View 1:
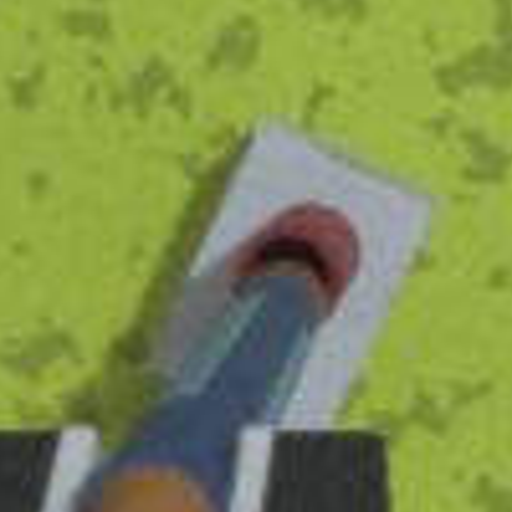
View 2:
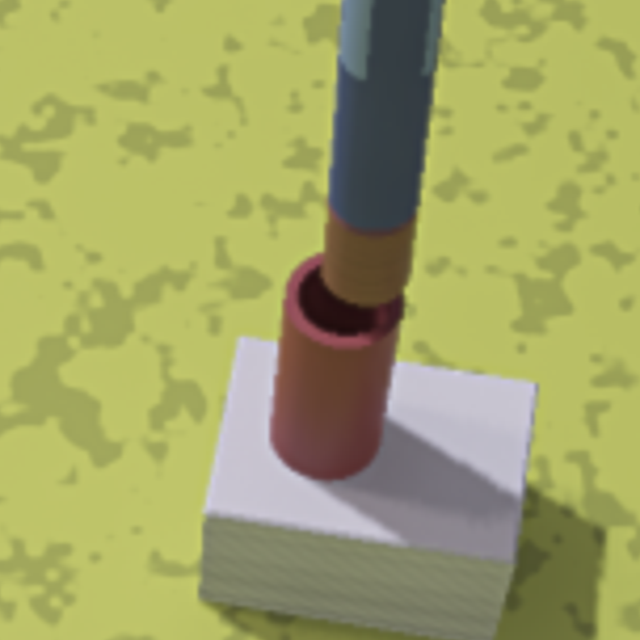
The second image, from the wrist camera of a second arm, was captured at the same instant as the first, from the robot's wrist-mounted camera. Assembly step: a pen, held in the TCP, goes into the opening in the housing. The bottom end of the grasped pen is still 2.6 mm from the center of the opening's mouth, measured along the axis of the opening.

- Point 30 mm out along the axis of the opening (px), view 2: [375, 84]
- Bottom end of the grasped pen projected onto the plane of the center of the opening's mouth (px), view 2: [363, 293]
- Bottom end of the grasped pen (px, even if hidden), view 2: [366, 276]
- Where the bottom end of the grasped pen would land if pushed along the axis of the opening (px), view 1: [289, 297]
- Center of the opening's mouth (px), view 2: [344, 298]
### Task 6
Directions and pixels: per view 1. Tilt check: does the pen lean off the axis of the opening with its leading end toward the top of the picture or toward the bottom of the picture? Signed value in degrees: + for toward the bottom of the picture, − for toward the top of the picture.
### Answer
1
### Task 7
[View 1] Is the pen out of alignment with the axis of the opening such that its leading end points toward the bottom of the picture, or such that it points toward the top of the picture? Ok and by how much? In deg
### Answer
Down, 1°
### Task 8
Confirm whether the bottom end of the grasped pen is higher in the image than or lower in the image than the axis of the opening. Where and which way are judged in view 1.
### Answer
Lower
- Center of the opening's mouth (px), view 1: [288, 279]
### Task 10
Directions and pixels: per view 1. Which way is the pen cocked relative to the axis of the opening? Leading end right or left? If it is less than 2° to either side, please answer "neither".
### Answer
Left
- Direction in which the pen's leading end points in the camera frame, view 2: [0.01, 0.45, 0.89]
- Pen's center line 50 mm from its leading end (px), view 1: [241, 377]
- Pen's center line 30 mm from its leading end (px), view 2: [388, 49]
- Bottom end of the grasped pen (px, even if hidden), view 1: [286, 300]
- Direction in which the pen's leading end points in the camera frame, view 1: [-0.04, -0.16, 0.99]
